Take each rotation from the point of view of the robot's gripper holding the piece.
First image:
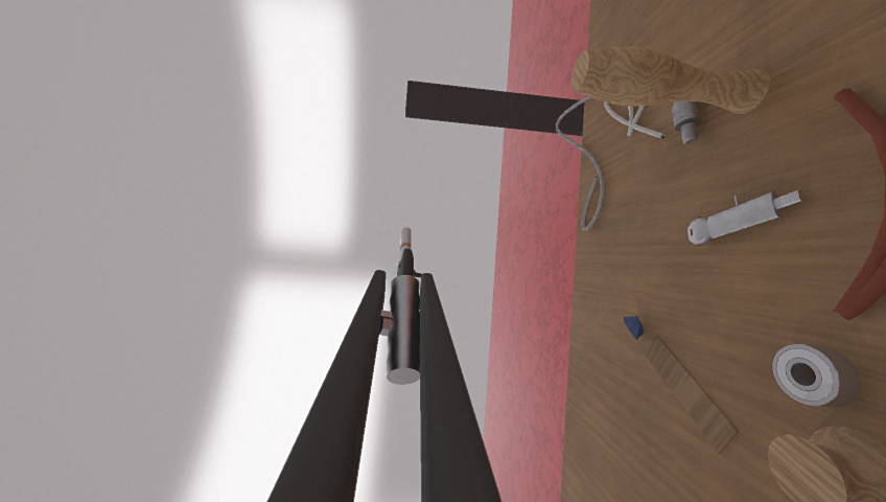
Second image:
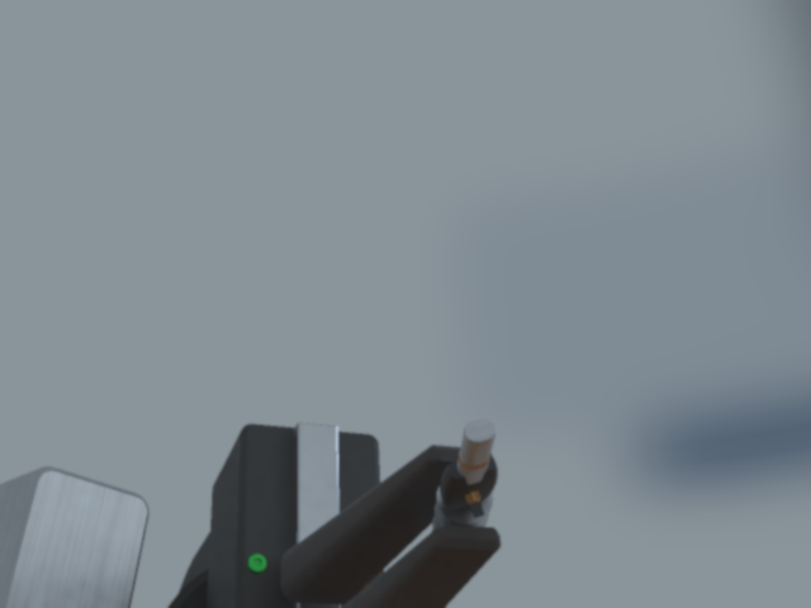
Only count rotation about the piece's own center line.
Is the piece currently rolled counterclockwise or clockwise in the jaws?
clockwise
